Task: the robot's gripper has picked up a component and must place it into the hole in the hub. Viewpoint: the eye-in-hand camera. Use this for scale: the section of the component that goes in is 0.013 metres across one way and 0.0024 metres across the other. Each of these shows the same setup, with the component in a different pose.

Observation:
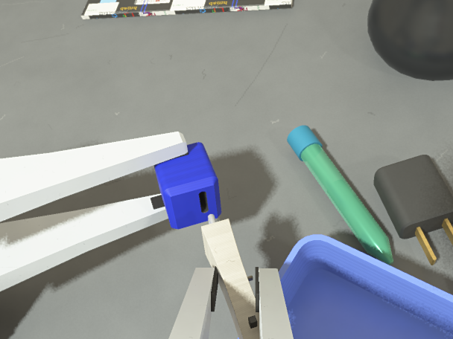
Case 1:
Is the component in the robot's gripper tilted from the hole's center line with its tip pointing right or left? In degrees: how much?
0°
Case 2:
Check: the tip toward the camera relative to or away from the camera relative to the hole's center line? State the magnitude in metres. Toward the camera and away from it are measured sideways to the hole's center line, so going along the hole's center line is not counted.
0.0000 m
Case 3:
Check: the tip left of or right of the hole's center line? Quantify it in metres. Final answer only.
0.0000 m
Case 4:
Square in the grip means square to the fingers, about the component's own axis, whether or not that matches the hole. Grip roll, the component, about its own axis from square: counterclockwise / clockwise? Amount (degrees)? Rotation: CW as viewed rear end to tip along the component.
2° counterclockwise
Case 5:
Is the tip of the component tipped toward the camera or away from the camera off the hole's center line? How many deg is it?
0°
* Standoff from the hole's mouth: 0.0117 m

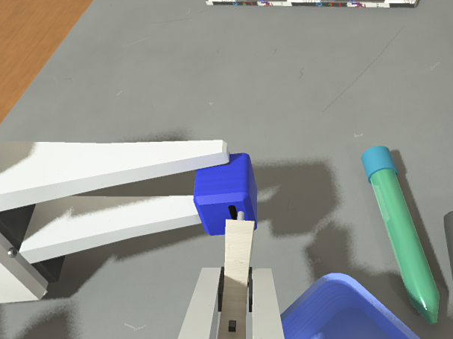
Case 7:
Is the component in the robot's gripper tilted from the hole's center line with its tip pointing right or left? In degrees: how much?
2° right
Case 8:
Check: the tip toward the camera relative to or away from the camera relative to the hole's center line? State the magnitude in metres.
0.0017 m toward
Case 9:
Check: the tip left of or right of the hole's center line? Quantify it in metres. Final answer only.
0.0026 m right
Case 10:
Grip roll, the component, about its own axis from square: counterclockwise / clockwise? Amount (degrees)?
2° clockwise
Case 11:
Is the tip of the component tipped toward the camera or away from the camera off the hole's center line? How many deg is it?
1° away
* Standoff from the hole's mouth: 0.0038 m

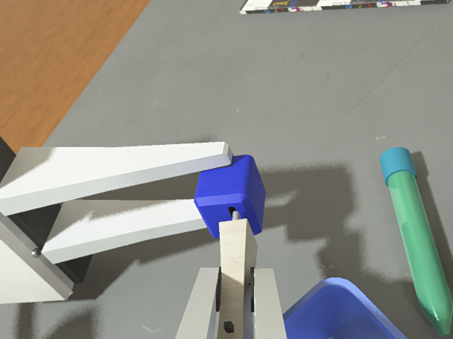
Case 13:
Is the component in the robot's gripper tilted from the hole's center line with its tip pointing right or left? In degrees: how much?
5° left
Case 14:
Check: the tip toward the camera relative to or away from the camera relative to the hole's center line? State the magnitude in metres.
0.0009 m toward
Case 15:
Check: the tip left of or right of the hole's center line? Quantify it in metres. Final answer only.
0.0017 m right
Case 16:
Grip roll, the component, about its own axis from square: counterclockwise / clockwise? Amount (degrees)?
14° counterclockwise
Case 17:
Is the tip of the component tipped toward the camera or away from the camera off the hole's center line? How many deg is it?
0°
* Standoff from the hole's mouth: 0.0018 m

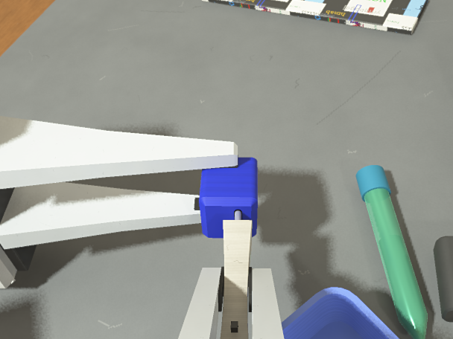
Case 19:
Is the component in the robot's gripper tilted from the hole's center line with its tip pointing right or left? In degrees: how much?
0°
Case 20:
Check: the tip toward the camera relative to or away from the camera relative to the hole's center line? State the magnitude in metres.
0.0000 m
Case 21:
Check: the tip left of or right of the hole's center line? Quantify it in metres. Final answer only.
0.0000 m
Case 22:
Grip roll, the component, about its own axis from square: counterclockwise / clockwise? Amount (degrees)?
0°
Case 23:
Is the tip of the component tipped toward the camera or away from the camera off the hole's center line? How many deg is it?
0°
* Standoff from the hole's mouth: 0.0001 m

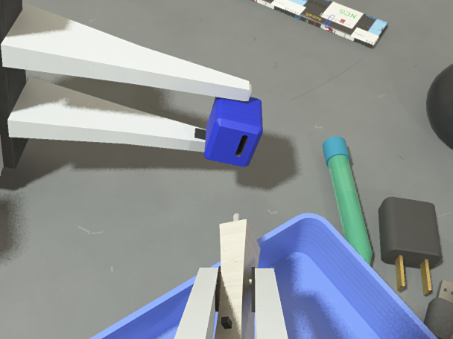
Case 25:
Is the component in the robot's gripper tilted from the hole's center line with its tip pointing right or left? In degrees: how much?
2° right
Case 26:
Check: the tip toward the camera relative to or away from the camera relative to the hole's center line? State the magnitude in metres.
0.0000 m
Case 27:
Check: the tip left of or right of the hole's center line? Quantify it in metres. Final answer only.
0.0000 m
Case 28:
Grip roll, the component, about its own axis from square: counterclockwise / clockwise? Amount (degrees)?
18° counterclockwise
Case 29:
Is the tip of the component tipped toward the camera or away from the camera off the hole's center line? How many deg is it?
2° away
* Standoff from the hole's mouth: 0.0456 m

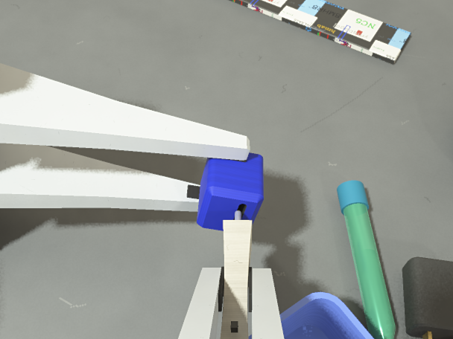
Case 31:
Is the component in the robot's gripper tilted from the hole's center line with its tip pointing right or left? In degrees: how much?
0°
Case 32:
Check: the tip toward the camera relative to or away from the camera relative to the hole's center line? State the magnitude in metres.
0.0019 m away
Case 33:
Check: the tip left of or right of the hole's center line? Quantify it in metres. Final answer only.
0.0004 m left
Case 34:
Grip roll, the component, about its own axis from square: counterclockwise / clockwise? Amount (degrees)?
0°
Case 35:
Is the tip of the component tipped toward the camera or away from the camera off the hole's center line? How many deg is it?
0°
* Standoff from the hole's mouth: 0.0015 m

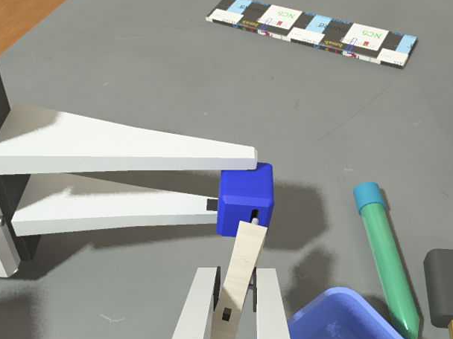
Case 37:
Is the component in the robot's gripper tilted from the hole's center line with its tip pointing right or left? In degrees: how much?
12° right
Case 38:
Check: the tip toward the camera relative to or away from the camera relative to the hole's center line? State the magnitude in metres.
0.0052 m toward
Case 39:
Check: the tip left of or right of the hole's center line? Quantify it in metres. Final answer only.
0.0001 m left
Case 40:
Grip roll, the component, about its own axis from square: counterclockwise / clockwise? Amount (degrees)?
8° clockwise
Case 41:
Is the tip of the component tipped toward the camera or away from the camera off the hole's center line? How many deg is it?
7° away
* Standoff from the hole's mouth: 0.0092 m

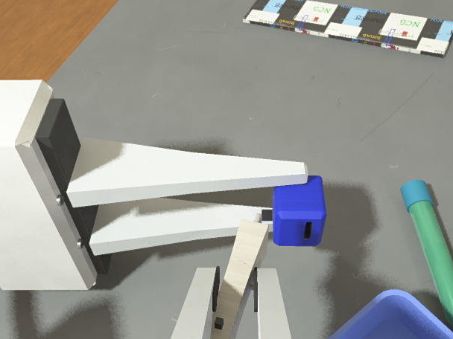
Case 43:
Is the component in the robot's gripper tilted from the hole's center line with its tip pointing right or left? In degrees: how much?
16° right
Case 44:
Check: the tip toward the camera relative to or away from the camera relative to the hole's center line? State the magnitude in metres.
0.0273 m toward
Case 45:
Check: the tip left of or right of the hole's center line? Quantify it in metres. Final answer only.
0.0203 m left
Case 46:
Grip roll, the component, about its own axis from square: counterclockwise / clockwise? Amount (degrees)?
0°
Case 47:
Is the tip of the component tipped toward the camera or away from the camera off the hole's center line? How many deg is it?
2° away
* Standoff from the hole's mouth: 0.0145 m
